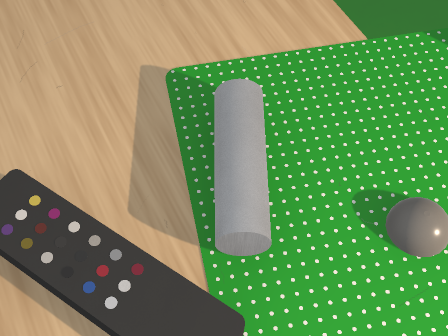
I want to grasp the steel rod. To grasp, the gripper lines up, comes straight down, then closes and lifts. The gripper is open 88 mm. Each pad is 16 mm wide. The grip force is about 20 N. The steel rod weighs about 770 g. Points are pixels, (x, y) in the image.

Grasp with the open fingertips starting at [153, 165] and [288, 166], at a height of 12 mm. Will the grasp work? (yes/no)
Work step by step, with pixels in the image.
Way in: clear.
The fingers overlap it by 22 mm from their tips.
Width at the pads: 32 mm
Once gripped, the pads press on it head-on.
Weight: about 770 g
Center of mass: [240, 163], 1 mm horizontally from the middle of where it's gripped
The pads can hold that.
Answer: yes
